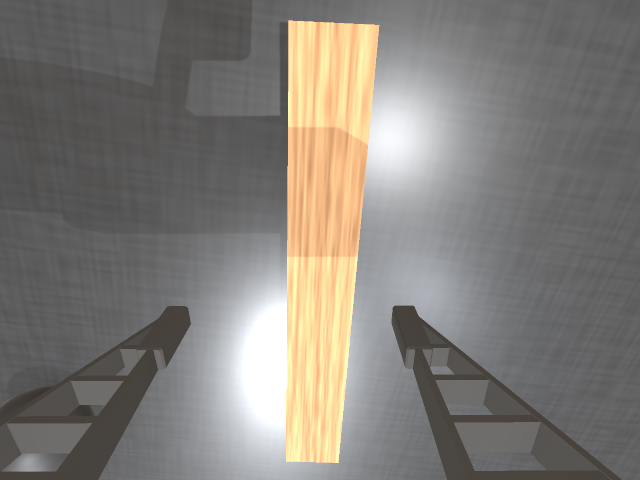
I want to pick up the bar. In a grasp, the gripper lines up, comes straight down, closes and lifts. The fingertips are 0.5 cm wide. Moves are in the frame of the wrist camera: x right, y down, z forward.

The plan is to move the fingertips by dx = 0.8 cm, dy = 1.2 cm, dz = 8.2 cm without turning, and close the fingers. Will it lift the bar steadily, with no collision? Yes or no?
No
